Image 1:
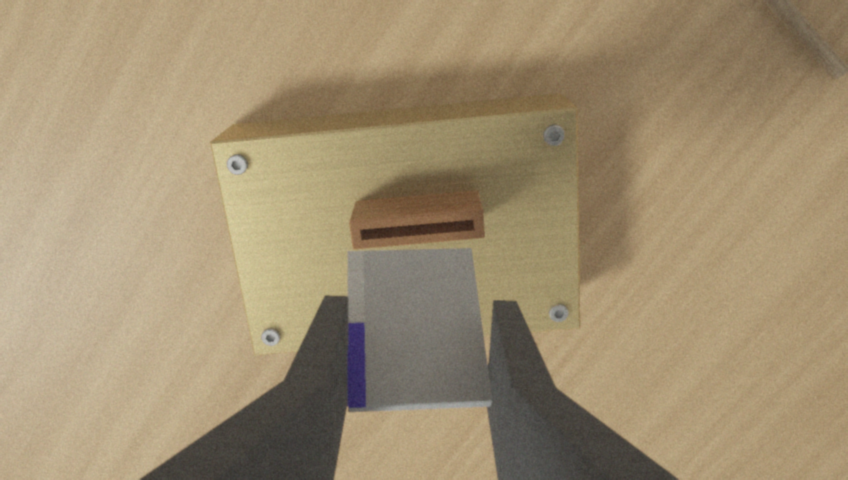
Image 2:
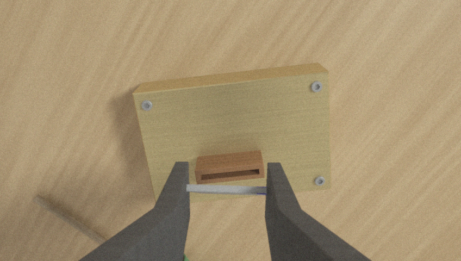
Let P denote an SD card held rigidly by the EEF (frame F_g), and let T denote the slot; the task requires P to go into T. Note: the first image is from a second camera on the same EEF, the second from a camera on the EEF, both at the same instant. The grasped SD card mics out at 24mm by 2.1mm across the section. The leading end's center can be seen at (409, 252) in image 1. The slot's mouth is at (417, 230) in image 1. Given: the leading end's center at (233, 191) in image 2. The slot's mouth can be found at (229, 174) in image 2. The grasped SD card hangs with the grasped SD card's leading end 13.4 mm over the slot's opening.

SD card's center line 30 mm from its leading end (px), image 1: (419, 396)
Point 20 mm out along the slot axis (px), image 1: (416, 267)
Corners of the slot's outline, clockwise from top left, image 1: (359, 229), (474, 219), (474, 230), (361, 240)
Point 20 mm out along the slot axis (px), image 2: (229, 200)
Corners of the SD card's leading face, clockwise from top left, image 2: (202, 188), (265, 190), (265, 195), (202, 193)
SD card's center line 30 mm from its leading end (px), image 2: (226, 189)
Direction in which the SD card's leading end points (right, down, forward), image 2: [0.08, 0.19, 0.98]
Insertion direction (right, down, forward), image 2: [0.00, -0.35, 0.94]
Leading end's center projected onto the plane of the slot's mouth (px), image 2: (233, 175)
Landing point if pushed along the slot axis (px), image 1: (410, 228)

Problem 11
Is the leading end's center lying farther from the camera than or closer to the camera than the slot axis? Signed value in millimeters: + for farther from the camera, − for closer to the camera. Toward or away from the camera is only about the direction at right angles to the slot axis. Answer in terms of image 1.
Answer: -0.3

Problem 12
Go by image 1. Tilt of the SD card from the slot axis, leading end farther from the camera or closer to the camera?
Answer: Closer

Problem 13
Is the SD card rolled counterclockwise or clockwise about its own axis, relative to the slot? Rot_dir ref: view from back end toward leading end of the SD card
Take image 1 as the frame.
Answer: Clockwise

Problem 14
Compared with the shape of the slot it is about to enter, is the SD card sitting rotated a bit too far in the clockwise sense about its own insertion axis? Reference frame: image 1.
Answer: Yes

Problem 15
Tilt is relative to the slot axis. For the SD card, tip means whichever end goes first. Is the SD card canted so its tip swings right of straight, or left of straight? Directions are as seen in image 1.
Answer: Left

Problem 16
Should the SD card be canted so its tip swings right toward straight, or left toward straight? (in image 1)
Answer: Right

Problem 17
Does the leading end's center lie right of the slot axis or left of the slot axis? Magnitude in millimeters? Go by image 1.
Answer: Left, 1.4 mm

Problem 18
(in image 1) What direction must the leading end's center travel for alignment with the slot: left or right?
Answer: Right

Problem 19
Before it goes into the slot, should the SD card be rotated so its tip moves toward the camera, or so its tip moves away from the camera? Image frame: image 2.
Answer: It should be rotated so its tip moves toward the camera.

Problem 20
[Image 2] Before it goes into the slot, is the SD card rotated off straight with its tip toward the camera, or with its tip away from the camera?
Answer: It's rotated with its tip away from the camera.

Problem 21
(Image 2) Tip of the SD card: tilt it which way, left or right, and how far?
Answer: 4.2° to the left

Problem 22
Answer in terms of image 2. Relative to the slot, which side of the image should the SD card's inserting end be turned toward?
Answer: Left
